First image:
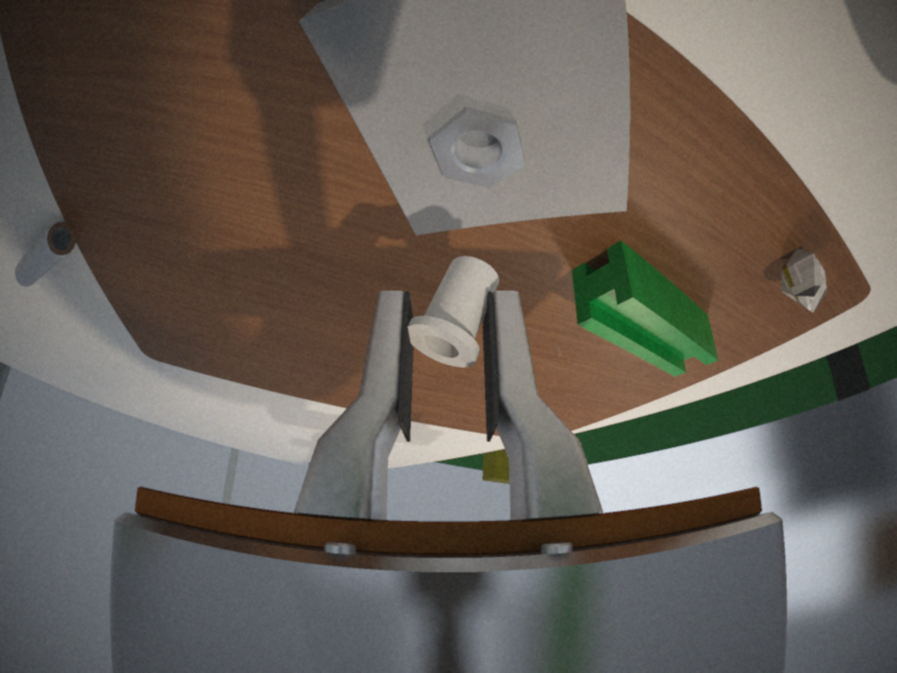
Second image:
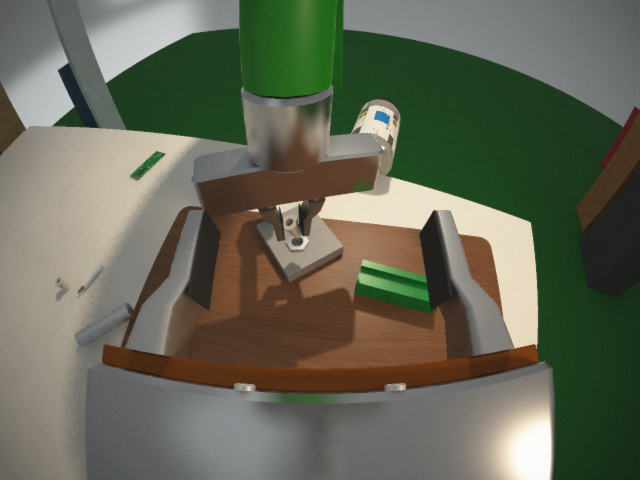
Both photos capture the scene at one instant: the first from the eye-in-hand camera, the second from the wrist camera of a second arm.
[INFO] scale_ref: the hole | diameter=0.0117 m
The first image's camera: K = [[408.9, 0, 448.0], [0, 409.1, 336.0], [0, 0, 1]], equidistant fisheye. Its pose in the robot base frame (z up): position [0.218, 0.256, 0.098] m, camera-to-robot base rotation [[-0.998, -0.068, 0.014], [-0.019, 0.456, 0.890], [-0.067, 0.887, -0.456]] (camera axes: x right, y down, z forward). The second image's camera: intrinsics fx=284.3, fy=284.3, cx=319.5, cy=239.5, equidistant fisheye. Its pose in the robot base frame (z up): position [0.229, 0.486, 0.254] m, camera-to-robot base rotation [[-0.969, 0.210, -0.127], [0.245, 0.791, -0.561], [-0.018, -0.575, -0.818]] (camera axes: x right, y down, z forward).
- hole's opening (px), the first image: (478, 152)
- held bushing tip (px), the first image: (474, 273)
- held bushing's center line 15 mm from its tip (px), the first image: (448, 329)
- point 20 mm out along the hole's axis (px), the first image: (476, 209)
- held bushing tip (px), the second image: (297, 233)
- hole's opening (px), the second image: (297, 241)
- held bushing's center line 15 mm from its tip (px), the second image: (291, 224)
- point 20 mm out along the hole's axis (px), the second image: (295, 229)
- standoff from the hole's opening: 29 mm
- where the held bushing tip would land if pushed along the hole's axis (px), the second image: (300, 250)
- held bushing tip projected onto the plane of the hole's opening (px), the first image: (477, 187)
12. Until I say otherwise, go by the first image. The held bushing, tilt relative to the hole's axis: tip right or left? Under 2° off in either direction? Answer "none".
right
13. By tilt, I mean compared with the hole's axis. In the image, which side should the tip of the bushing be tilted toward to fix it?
Left
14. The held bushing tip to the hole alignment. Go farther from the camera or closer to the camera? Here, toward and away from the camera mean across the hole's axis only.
closer
